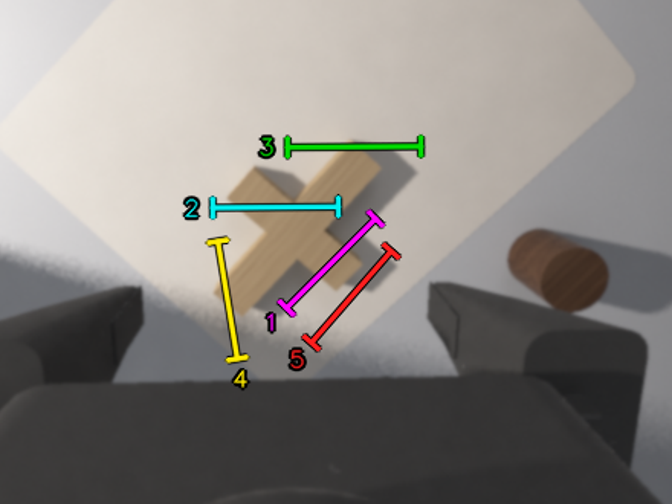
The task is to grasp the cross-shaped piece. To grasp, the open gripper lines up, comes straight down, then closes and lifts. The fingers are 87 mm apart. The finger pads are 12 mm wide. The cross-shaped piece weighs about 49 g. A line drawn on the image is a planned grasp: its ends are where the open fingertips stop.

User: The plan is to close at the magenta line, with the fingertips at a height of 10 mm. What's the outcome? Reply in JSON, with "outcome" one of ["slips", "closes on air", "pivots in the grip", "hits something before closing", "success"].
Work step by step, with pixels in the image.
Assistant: Open fingertips: (286, 308) and (375, 218)
Way in: clear.
The fingers overlap it by 6 mm from their tips.
Width at the pads: 25 mm
Once gripped, the pads press on it head-on.
Weight: about 49 g
Center of mass: (295, 228), 34 mm horizontally from the middle of where it's gripped
The pads can hold that.
Answer: {"outcome": "success"}
